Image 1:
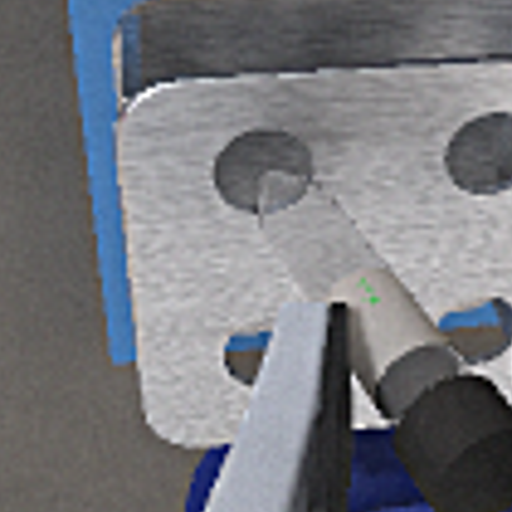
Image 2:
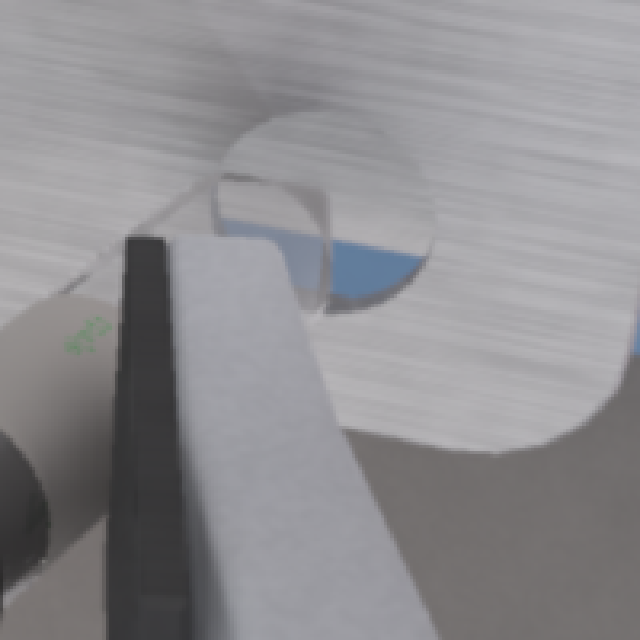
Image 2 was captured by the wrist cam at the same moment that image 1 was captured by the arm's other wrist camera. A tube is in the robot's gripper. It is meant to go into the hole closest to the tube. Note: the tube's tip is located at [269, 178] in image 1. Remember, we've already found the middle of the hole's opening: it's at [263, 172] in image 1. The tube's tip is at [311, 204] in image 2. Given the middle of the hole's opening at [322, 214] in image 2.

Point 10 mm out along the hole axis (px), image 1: [270, 206]
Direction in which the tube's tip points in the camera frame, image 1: [-0.46, -0.52, 0.72]
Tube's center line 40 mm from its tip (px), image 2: [55, 417]
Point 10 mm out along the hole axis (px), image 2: [302, 273]
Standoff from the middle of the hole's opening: 1 mm
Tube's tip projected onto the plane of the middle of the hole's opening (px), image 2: [312, 201]
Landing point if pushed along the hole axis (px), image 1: [269, 176]
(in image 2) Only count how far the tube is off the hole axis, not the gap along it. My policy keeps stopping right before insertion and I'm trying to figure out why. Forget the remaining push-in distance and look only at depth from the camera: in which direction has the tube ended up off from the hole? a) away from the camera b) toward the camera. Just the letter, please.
b
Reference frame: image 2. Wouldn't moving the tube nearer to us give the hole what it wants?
No
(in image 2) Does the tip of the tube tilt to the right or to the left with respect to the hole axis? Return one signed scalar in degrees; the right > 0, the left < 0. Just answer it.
15.3
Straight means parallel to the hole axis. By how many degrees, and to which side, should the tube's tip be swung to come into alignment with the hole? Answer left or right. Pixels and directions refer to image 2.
15.3 degrees, left
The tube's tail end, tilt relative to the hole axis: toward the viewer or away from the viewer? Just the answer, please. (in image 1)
Away
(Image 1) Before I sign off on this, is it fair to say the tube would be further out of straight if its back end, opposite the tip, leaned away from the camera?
Yes
